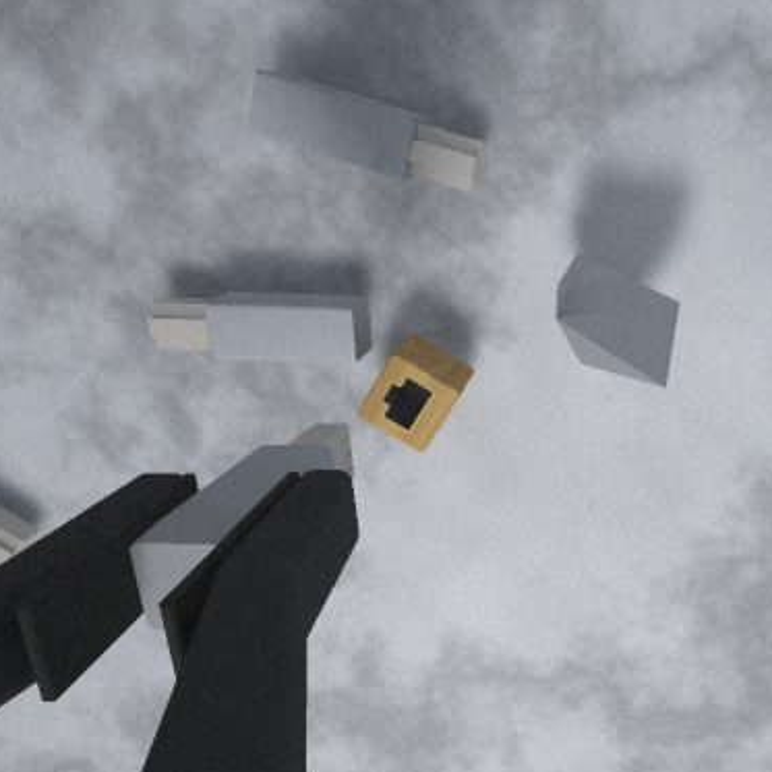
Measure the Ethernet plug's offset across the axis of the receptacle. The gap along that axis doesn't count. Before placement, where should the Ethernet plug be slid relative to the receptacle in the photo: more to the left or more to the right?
It should be slid more to the right.
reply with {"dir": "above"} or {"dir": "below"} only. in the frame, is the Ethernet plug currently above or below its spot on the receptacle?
{"dir": "above"}
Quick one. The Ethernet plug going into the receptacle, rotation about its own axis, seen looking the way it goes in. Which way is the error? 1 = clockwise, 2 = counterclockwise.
2
